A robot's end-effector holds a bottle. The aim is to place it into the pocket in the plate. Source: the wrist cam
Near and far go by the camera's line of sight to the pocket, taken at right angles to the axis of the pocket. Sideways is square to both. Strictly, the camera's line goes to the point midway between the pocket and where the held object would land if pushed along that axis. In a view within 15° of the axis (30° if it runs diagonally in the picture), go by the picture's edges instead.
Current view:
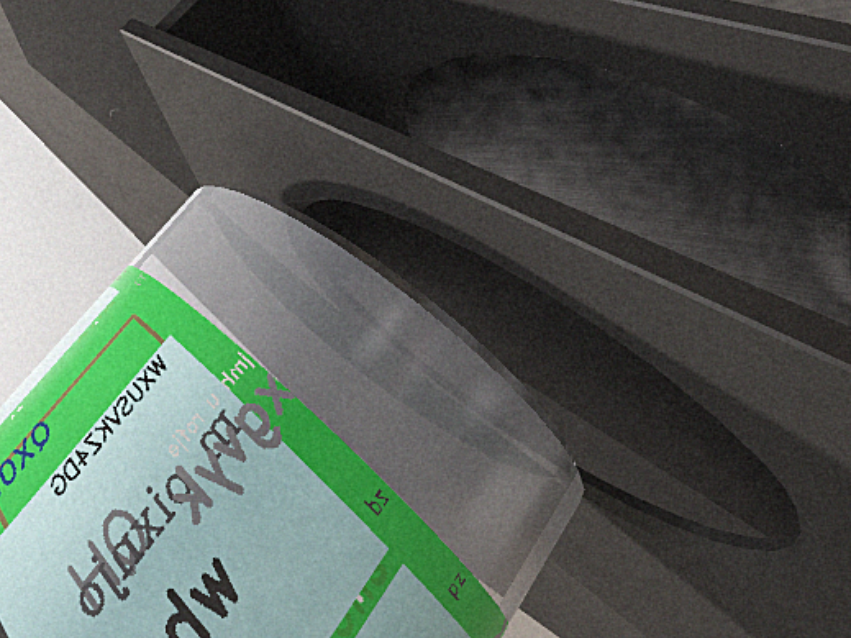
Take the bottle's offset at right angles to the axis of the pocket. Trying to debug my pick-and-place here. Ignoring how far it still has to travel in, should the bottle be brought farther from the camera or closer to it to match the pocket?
Farther

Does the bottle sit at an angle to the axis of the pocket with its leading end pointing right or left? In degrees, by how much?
0.0°

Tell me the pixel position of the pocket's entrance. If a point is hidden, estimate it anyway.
(480, 362)

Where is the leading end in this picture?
(355, 319)

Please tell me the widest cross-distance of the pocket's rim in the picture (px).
595

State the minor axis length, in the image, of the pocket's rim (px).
141

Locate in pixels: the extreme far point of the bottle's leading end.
(342, 357)

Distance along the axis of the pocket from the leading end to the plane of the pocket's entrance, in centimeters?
0.85 cm

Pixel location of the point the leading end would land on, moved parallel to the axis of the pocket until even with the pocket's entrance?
(386, 277)
